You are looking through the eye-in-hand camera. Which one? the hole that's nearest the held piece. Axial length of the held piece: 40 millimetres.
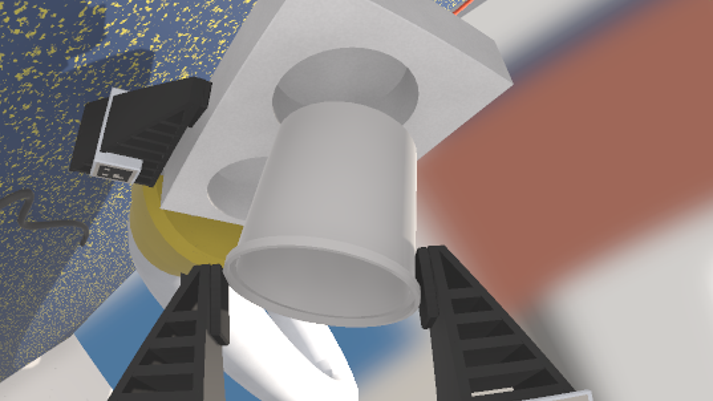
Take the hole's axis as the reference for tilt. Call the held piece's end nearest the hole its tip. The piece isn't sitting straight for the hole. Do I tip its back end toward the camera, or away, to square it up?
Away

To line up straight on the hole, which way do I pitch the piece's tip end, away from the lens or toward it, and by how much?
Toward the lens, 2°

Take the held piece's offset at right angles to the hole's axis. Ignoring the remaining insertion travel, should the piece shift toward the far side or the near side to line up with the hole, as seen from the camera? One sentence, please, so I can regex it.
It should shift toward the near side.

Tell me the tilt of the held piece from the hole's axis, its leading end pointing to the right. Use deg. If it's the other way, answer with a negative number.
13
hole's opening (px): [346, 102]
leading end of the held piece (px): [345, 151]
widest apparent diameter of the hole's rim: 147 px
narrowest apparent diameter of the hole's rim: 99 px
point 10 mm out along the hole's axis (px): [349, 129]
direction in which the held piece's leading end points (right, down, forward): [0.15, -0.91, 0.38]
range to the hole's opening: 13.8 cm
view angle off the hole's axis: 47 degrees
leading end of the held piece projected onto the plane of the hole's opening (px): [340, 107]
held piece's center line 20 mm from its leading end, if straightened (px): [353, 217]
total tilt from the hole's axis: 14 degrees
